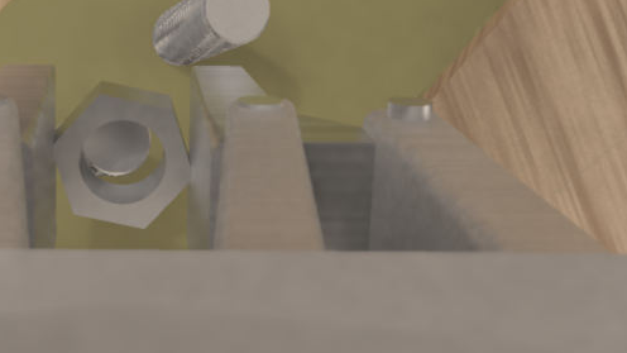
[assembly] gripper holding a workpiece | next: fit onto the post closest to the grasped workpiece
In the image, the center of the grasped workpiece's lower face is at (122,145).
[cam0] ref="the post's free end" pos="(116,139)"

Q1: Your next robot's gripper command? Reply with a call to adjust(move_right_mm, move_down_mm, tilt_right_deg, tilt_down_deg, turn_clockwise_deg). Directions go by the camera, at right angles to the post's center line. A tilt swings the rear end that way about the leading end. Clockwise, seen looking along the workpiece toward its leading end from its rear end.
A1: adjust(-0.1, -0.8, 10, -16, 0)
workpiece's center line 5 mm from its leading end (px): (122,155)
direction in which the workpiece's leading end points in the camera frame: [-0.01, -0.27, 0.96]
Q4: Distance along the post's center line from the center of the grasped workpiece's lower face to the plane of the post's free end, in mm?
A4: Hard to tell when looking along the axis: about 0 to 13 mm. A look from the side would help.
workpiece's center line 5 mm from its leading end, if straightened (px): (129,144)
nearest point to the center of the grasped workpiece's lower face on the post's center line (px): (121,138)
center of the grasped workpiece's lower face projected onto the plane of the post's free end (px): (117,145)
